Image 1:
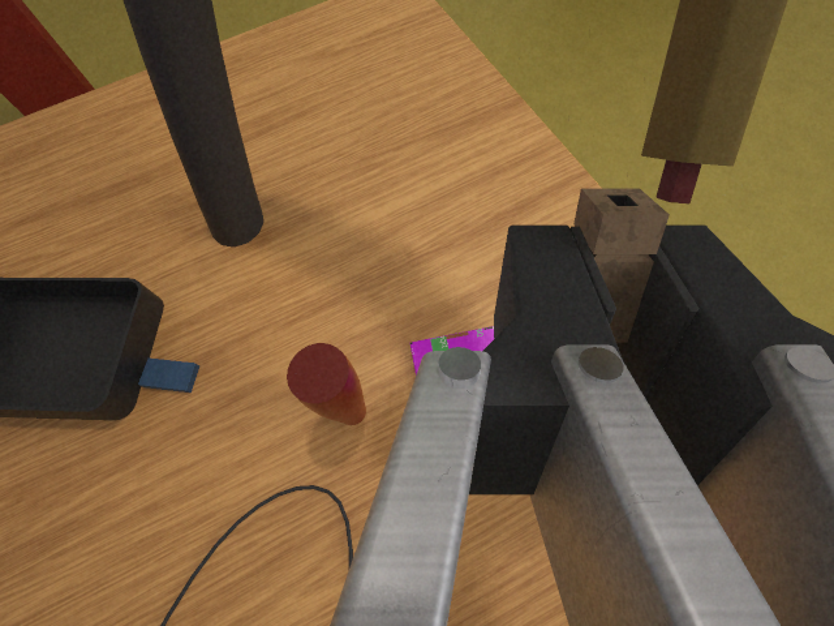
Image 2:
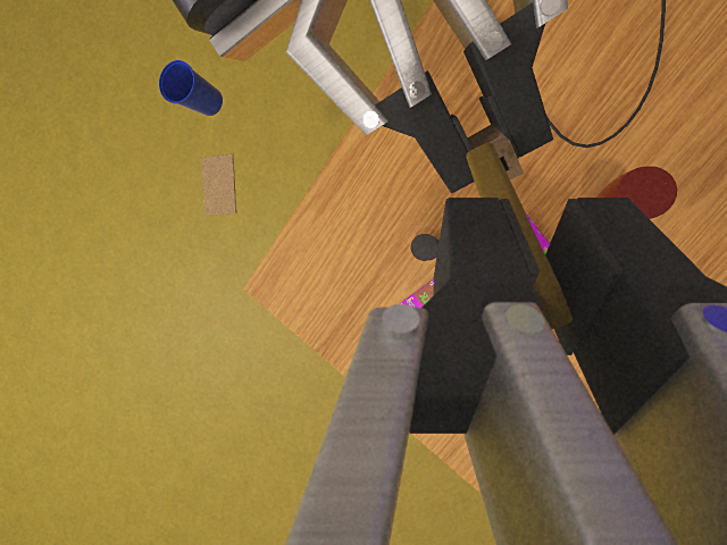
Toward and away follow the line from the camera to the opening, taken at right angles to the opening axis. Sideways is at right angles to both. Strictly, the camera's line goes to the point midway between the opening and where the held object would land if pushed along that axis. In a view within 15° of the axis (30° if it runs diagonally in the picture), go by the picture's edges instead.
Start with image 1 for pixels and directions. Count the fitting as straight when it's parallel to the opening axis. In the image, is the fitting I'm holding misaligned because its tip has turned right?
Yes
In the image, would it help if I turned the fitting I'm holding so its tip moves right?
No
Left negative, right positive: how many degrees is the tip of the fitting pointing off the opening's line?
2°
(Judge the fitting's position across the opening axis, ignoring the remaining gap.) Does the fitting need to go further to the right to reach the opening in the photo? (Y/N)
N
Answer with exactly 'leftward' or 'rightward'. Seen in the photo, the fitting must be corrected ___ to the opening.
leftward
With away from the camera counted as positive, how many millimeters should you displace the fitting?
4.1 mm
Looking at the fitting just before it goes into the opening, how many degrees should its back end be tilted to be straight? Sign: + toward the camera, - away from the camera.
+13°
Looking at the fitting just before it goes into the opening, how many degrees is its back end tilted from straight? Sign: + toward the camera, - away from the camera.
-13°
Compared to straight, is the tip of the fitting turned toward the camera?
Yes
